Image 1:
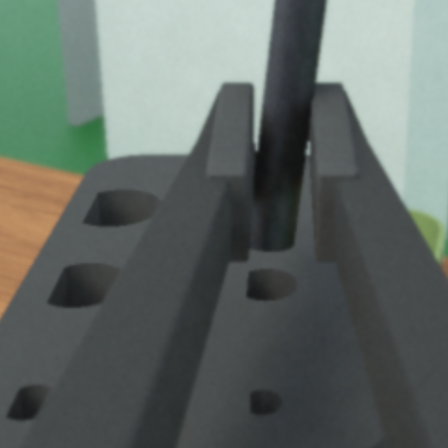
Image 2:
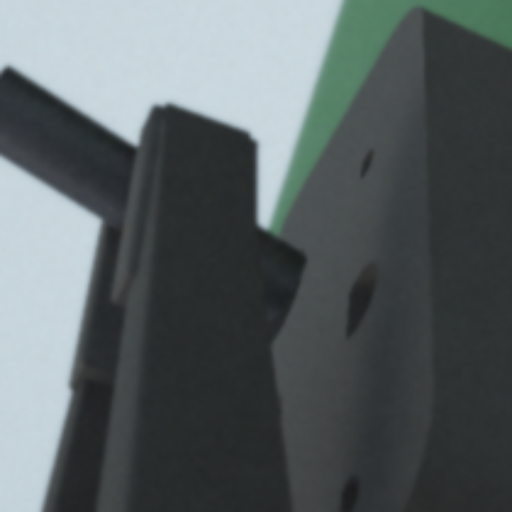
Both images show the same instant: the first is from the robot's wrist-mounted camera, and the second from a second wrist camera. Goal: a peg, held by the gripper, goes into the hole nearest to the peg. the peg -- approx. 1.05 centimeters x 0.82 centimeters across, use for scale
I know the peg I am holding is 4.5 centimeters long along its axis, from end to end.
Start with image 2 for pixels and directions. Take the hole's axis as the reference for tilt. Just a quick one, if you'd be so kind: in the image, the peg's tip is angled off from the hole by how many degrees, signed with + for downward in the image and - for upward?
+9°
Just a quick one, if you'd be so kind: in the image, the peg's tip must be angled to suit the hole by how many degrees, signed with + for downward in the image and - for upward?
-9°
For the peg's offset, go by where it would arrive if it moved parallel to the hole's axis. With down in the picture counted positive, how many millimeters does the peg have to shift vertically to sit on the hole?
-2.3 mm
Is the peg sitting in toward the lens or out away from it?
in
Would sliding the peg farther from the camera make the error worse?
No
